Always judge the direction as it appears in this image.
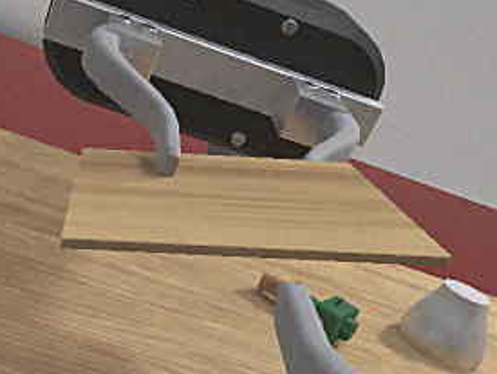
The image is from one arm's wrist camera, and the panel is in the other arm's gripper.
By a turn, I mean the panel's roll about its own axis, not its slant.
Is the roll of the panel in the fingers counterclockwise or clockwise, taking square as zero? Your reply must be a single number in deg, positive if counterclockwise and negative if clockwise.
16
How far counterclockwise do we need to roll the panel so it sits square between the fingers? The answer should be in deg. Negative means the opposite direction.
-16
